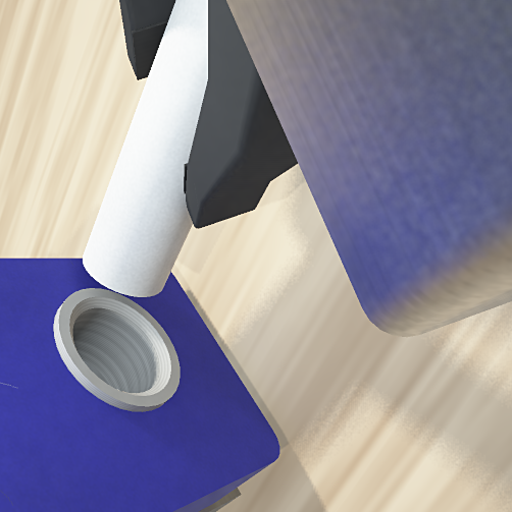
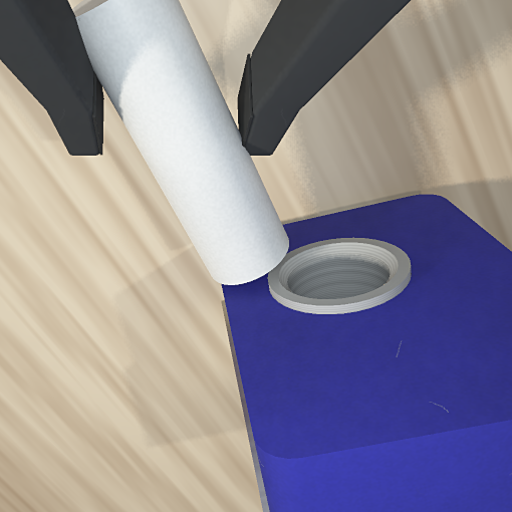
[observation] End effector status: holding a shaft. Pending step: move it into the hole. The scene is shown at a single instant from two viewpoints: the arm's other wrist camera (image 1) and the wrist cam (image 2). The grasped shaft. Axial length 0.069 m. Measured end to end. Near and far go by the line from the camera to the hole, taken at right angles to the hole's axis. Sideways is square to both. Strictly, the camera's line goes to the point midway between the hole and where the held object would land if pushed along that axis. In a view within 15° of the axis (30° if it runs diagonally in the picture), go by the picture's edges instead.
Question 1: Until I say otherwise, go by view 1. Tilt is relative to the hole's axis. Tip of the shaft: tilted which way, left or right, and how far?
16° to the right

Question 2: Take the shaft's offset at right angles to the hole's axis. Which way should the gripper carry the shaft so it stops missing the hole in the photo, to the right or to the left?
It should carry it to the right.

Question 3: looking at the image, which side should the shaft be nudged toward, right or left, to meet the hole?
right

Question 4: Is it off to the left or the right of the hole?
left

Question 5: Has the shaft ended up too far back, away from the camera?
Yes

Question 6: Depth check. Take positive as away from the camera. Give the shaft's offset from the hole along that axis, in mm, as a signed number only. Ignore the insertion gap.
+19

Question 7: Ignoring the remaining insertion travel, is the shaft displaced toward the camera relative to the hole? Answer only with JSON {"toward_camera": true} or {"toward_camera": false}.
{"toward_camera": false}
